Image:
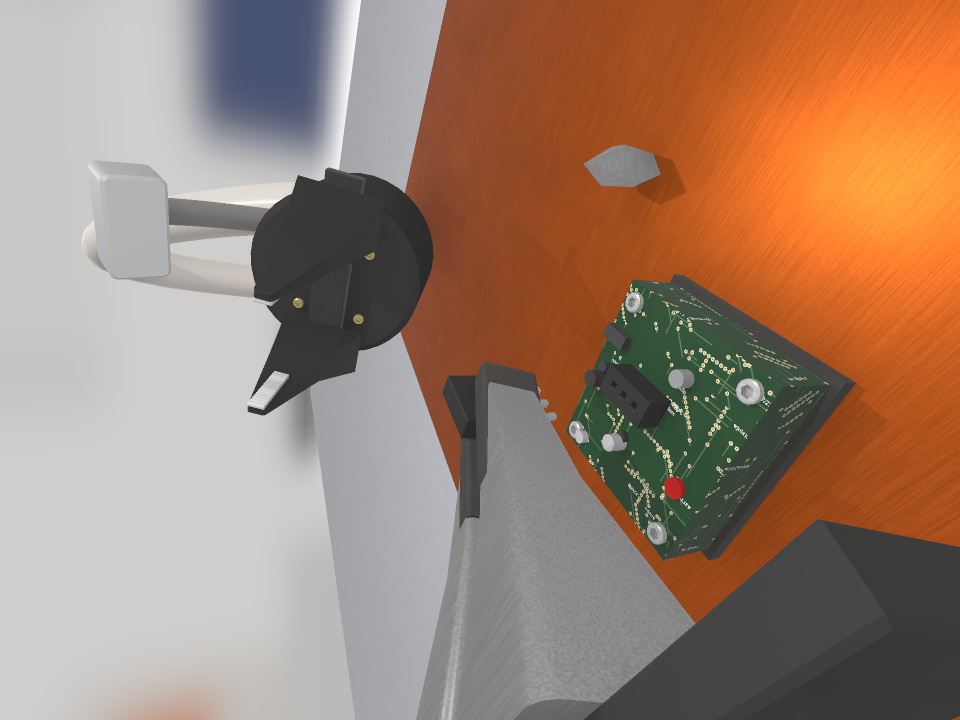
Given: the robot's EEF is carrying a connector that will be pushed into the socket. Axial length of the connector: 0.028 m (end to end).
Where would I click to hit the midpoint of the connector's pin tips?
(546, 403)
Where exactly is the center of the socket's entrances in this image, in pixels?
(622, 395)
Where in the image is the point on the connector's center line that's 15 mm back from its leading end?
(499, 404)
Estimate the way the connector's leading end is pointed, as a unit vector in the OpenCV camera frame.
[0.89, 0.02, 0.45]
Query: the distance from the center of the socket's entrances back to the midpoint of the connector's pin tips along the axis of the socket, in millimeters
26.6 mm
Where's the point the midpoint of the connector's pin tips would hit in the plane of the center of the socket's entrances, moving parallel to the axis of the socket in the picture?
(620, 400)
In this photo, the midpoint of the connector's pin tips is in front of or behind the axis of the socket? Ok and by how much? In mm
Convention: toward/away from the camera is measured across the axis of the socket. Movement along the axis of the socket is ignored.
behind, 1.3 mm
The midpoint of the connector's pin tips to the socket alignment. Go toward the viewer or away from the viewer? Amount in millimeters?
toward, 1.3 mm
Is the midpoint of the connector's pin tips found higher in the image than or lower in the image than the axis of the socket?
lower
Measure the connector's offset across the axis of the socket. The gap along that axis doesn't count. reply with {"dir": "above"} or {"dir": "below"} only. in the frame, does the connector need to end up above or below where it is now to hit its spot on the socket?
{"dir": "above"}
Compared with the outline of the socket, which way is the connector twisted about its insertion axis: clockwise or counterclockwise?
It's twisted clockwise.
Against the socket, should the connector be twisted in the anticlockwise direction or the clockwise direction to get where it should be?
anticlockwise
